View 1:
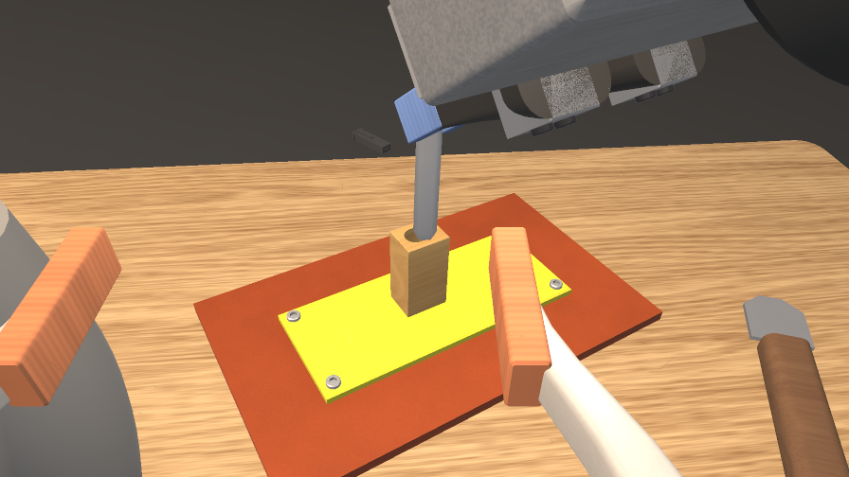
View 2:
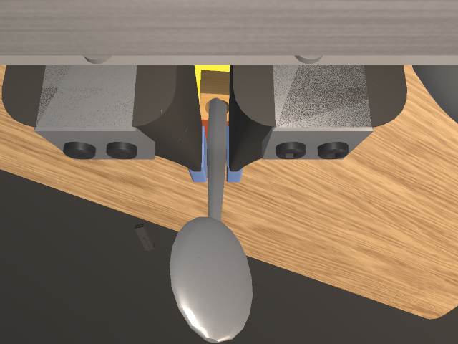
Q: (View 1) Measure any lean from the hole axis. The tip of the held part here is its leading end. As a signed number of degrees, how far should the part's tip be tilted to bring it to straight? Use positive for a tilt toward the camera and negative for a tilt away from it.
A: -3°

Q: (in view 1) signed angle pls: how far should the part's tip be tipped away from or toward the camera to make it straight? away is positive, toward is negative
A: +3°

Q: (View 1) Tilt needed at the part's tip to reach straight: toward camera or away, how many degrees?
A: Away, 3°

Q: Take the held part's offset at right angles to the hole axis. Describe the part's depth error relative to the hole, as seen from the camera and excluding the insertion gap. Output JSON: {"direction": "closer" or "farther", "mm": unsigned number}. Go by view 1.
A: {"direction": "closer", "mm": 3.6}

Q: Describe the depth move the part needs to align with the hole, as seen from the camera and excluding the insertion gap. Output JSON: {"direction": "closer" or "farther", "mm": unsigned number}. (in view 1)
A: {"direction": "farther", "mm": 3.6}

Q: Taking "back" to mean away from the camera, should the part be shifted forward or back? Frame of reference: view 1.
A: back

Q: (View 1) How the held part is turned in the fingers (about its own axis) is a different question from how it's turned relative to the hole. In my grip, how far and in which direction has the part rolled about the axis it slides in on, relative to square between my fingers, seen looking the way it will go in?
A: 31° clockwise

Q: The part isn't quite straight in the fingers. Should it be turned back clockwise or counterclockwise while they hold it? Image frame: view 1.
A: It should be turned back counterclockwise, 31 degrees.

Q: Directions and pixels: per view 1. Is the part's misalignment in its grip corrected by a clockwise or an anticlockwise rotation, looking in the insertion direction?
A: Anticlockwise

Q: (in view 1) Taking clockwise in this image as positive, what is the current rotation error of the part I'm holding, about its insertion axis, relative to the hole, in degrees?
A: +26°

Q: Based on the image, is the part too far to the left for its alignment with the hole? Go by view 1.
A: No

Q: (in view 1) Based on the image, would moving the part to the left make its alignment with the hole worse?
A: No
